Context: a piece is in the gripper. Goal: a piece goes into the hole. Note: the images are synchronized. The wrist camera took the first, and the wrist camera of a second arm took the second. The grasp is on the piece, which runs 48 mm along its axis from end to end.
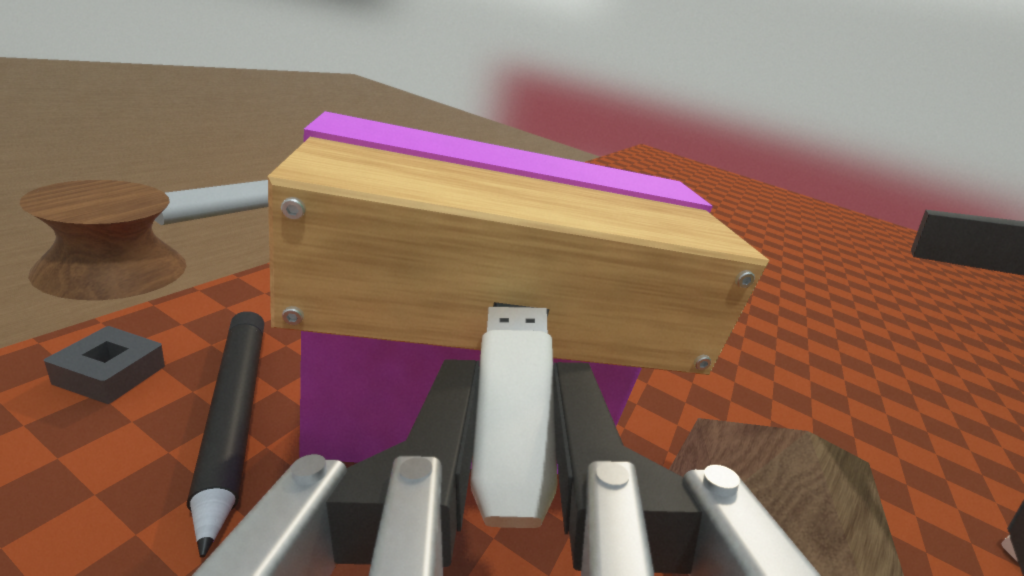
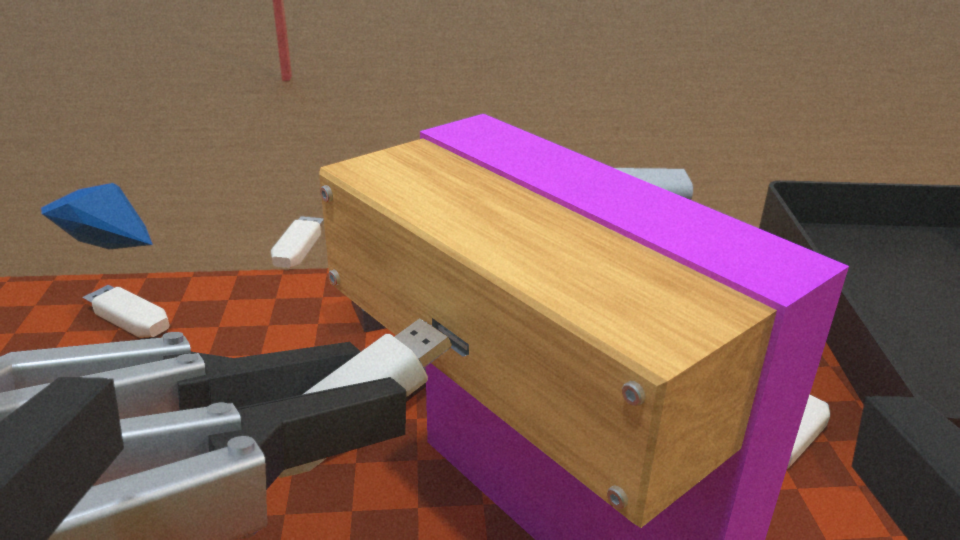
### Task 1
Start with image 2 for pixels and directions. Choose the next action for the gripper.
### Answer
Swing the piece's rear end 11° toward the top of the picture and 16° to the near side, pivoting on its leading end. Turn it 13° clockwise, as seen from its rear end. Move the piece 2.4 mm toward the bottom of the picture. Then push it straight in.

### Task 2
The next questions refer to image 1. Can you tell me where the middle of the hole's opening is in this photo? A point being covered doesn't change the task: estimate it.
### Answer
[520, 313]

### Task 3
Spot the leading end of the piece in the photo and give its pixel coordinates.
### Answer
[517, 312]

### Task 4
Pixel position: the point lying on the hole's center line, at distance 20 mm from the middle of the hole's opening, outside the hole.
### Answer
[531, 364]

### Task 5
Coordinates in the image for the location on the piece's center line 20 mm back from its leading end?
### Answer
[515, 383]

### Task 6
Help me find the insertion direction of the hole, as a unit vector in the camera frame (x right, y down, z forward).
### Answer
[-0.11, -0.50, 0.86]

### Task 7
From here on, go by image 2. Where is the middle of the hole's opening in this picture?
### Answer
[450, 338]

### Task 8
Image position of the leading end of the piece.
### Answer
[437, 333]

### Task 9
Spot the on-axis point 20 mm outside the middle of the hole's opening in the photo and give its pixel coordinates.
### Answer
[382, 371]

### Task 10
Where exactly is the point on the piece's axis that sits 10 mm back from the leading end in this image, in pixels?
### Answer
[404, 358]

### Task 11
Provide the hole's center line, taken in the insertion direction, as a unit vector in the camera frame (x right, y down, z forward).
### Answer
[0.76, -0.32, 0.56]

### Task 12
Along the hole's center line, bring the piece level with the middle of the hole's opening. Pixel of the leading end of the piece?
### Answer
[446, 329]

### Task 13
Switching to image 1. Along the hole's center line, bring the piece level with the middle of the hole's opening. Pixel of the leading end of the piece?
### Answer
[516, 306]
